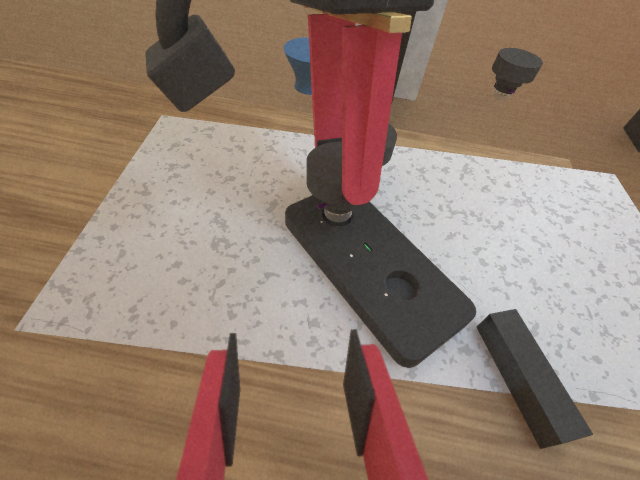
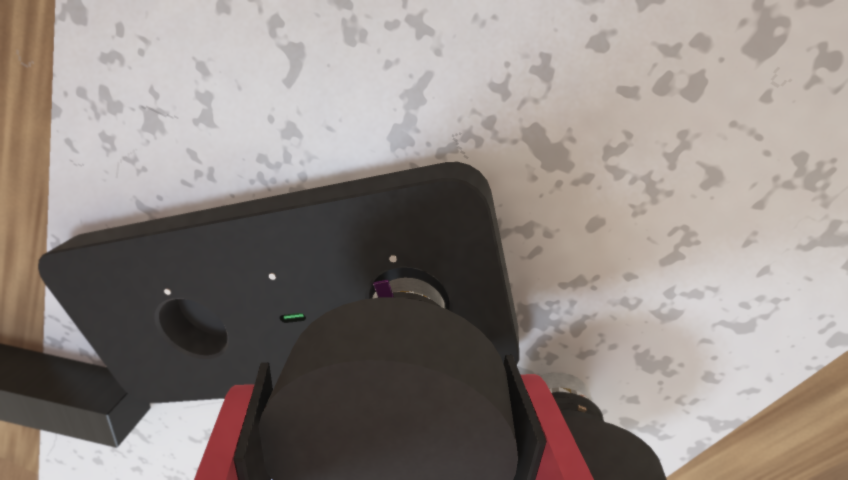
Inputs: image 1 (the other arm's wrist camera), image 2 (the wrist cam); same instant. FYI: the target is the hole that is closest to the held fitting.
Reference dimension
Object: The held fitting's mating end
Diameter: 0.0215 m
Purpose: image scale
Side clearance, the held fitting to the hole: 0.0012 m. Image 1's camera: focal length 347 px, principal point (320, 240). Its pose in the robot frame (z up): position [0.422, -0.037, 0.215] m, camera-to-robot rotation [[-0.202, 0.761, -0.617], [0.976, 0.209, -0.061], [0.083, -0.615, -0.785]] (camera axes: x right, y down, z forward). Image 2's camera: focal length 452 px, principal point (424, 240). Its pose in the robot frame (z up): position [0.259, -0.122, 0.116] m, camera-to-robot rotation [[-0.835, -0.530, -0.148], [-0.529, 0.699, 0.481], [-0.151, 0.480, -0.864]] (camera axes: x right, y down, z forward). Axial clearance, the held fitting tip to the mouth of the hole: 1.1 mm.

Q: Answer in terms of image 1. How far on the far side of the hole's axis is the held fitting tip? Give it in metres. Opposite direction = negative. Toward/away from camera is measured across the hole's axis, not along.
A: 0.0003
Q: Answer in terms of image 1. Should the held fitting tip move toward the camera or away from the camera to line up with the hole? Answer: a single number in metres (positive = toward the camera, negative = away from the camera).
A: 0.0003
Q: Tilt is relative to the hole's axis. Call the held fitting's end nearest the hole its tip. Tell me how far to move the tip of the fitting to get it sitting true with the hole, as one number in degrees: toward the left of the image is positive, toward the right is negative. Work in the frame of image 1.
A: 4°
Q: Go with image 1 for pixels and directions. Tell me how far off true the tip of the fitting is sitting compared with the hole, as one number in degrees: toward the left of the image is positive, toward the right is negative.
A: -4°
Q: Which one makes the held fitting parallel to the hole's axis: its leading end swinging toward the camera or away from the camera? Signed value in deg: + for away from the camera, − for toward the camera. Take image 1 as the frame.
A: 4
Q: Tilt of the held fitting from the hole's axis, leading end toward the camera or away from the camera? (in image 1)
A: toward
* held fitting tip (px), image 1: (337, 213)
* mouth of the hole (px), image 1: (337, 214)
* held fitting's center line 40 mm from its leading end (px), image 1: (341, 171)
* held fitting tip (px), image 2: (408, 307)
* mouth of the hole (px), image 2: (408, 304)
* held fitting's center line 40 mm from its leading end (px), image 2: (391, 421)
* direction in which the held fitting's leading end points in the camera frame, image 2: [0.06, -0.46, 0.88]
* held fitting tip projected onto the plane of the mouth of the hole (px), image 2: (408, 305)
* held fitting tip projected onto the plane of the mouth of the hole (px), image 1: (337, 214)
